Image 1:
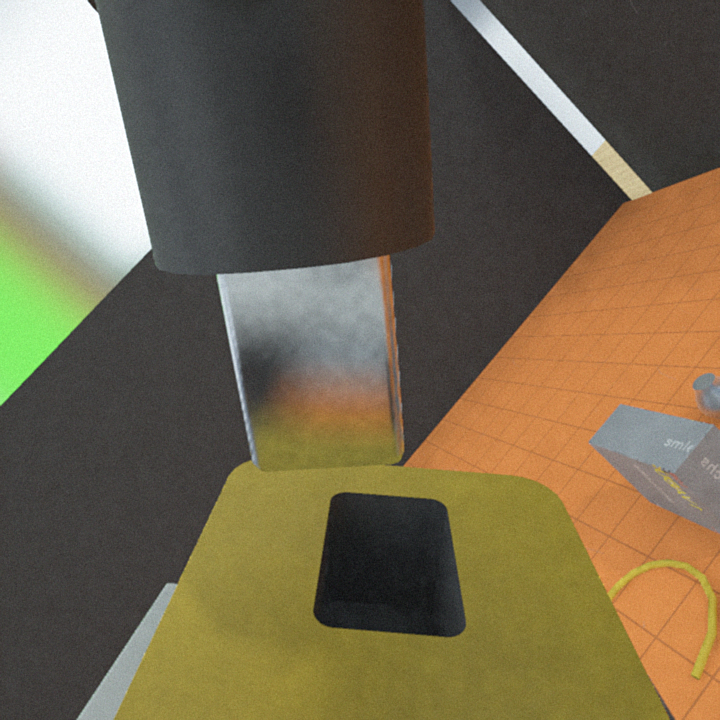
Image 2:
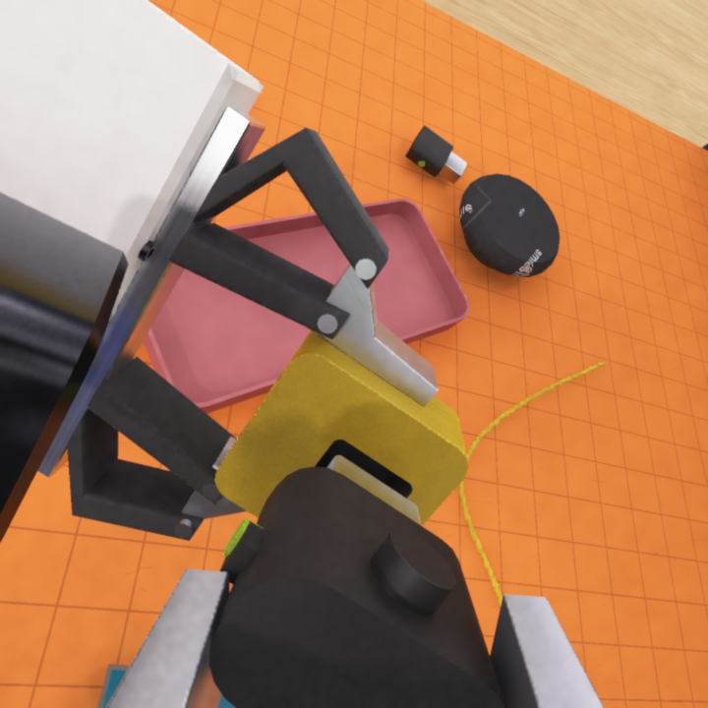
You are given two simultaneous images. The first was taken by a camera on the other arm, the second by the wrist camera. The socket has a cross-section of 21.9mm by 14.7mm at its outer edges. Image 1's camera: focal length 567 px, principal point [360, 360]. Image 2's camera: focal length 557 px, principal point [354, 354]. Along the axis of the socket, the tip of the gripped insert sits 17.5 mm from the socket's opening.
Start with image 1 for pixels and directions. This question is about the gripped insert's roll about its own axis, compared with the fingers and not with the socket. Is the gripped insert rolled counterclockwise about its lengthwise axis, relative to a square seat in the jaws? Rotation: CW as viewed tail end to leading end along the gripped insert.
No
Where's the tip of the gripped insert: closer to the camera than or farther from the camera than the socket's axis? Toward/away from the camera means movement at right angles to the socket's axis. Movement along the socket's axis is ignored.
Closer
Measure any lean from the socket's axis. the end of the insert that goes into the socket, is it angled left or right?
right
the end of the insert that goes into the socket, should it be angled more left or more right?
left
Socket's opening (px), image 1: [389, 552]
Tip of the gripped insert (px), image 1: [337, 415]
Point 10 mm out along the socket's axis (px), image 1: [396, 474]
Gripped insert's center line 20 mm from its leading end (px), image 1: [310, 200]
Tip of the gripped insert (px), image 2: [360, 502]
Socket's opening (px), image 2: [359, 484]
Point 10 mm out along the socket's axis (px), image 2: [355, 508]
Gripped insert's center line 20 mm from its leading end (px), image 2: [360, 556]
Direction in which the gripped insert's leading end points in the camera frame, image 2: [0.01, -0.18, 0.98]
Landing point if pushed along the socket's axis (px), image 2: [366, 459]
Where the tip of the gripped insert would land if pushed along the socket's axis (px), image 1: [329, 562]
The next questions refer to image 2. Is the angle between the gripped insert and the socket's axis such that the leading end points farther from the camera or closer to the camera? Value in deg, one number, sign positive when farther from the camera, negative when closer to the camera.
8
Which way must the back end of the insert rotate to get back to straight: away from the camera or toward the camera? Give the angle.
Away from the camera, 8°
